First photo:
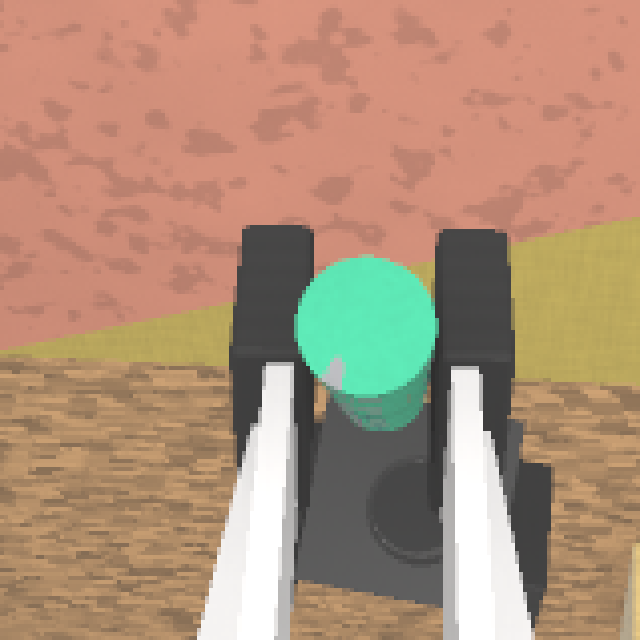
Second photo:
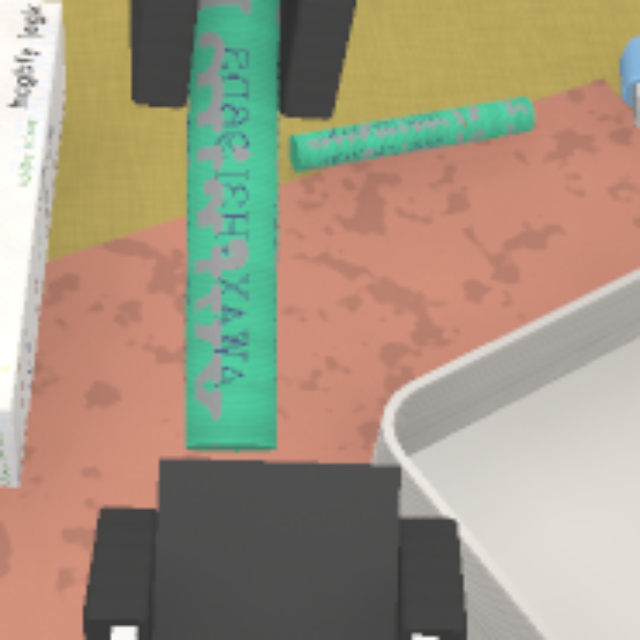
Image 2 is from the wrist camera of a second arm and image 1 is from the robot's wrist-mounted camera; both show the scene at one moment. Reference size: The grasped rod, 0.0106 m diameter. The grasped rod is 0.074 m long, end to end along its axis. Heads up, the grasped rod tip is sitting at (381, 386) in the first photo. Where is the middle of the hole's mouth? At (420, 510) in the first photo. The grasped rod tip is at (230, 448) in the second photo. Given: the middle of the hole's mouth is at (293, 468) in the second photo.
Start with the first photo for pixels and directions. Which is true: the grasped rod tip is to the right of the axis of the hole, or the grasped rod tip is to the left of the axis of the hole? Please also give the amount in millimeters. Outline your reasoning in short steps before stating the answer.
Leading end at (381, 386), hole at (420, 510)
Gap along the axis ≈ 3.0 mm
Pushed straight in, it lands at (381, 387)
Its miss has a component of 38.3 px to the left
Scale that way ≈ 8.39 px/mm
Offset = 38.3 / 8.39 = 4.6 mm
Answer: left, 4.6 mm
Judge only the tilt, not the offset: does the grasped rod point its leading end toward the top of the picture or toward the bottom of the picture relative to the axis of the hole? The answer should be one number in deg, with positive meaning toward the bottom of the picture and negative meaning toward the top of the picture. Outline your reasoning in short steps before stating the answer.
Leading end at (381, 386)
50 mm back along its center line: (372, 352)
If it were straight, that would be at (385, 359)
The difference has a component of 7.3 px toward the top of the picture
At about 11.23 px/mm, that's 7.3 / 11.23 = 0.7 mm
Its tail end leans asin(0.7 / 50) = 1° that way, so its leading end points toward the bottom of the picture
Answer: 1
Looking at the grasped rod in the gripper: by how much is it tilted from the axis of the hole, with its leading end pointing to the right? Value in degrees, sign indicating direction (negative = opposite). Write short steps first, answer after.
Leading end at (381, 386)
50 mm back along its center line: (372, 352)
If it were straight, that would be at (385, 359)
The difference has a component of 12.8 px to the left
At about 11.23 px/mm, that's 12.8 / 11.23 = 1.1 mm
Its tail end leans asin(1.1 / 50) = 1° that way, so its leading end points to the right
Answer: 1
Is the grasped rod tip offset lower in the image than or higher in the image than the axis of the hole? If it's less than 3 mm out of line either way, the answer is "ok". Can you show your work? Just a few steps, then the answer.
Leading end at (381, 386), hole at (420, 510)
Gap along the axis ≈ 3.0 mm
Pushed straight in, it lands at (381, 387)
Its miss has a component of 122.4 px toward the top of the picture
Scale that way ≈ 8.45 px/mm
Offset = 122.4 / 8.45 = 14.5 mm
Answer: higher
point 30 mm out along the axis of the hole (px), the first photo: (429, 517)
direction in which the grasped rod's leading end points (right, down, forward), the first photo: [0.04, 0.15, 0.99]
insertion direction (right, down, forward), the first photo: [0.02, 0.14, 0.99]
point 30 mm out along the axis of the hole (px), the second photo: (302, 187)
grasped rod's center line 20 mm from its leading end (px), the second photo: (231, 275)
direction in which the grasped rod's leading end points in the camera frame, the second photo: [-0.01, 1.00, -0.03]
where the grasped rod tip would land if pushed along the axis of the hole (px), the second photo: (229, 474)
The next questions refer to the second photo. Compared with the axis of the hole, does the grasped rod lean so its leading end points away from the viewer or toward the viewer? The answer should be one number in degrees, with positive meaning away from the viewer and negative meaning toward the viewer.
-1
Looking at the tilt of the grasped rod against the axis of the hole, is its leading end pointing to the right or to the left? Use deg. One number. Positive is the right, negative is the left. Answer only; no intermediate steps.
1
